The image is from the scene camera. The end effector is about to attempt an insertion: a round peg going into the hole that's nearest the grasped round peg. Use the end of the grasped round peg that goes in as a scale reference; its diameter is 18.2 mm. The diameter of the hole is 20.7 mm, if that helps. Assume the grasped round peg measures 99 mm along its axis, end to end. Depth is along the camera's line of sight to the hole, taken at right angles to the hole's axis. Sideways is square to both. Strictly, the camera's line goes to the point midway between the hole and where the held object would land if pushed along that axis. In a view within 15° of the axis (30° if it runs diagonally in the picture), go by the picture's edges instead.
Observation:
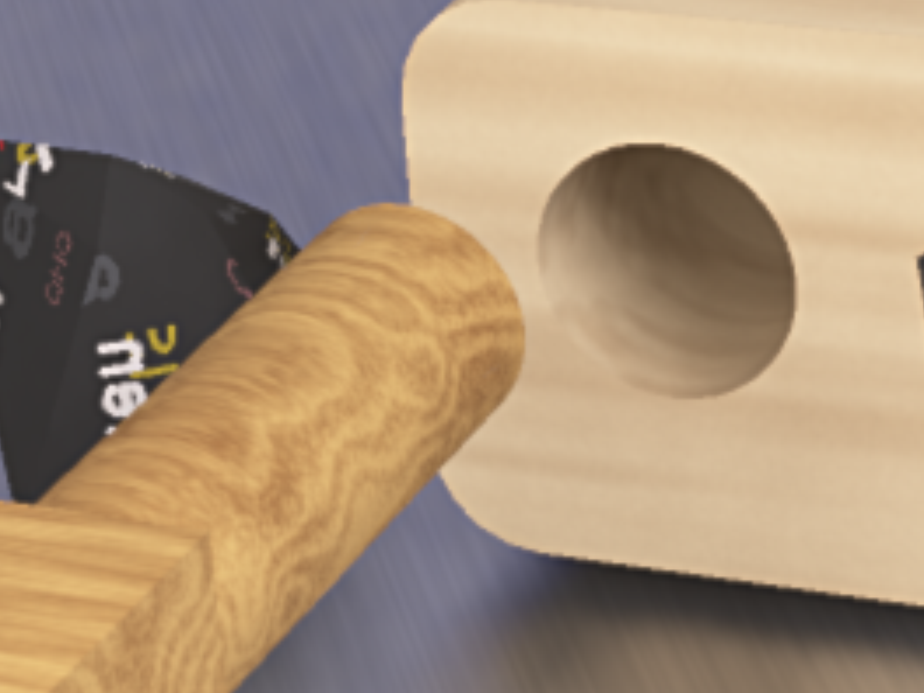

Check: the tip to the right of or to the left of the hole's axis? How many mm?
left, 11.2 mm

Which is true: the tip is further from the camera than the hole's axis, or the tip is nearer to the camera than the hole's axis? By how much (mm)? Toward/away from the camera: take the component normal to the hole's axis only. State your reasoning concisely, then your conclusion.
Tip at [418, 311], hole at [665, 272]
Gap along the axis ≈ 11.0 mm
Pushed straight in, it lands at [478, 250]
Its miss has a component of 113.7 px further from the camera
Scale that way ≈ 11.21 px/mm
Offset = 113.7 / 11.21 = 10.1 mm
Answer: further, 10.1 mm
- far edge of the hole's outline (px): [584, 355]
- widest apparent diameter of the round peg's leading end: 213 px
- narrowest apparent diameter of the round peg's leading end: 173 px
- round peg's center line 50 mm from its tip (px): [107, 624]
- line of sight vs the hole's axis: 34 deg
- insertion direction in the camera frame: [0.44, -0.49, 0.75]
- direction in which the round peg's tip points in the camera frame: [0.44, -0.49, 0.75]
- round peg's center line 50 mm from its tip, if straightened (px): [107, 624]
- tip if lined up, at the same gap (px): [608, 334]
